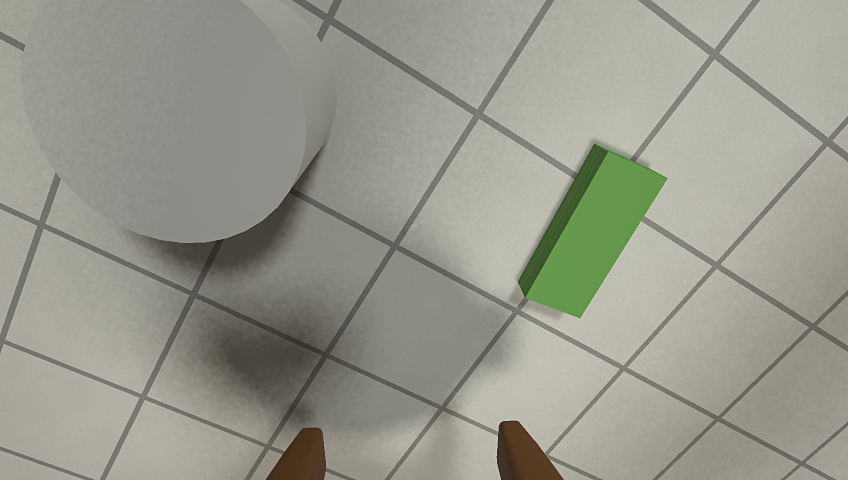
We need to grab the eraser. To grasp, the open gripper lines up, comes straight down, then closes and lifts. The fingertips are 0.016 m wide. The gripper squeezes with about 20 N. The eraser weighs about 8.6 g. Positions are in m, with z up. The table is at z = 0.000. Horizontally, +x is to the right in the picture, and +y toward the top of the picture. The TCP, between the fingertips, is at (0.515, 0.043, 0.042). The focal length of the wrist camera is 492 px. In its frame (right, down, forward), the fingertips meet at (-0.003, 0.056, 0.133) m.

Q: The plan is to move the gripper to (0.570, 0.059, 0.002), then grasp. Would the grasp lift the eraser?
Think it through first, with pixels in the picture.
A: Open fingertips: (504, 315) and (642, 311)
Their height above the table: 0.002 m
Way in: clear.
The fingers overlap it by 0.008 m from their tips.
They only catch its edge, so the first finger pushes it aside.
Answer: No
